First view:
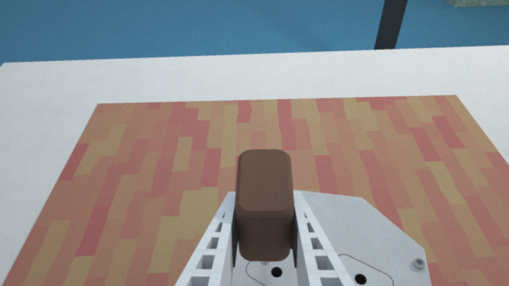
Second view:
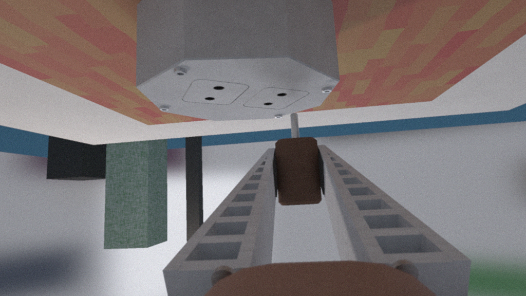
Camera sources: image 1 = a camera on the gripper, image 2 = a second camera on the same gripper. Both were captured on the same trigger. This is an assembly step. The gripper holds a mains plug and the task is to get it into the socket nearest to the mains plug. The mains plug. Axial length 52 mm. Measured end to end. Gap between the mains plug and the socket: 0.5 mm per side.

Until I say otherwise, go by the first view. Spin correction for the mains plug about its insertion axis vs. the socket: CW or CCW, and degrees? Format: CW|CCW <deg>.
CW 31
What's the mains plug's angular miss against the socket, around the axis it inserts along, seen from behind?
31 degrees counterclockwise
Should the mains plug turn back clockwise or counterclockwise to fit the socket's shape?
clockwise
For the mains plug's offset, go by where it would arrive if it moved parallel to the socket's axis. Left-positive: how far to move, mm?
-11.2 mm
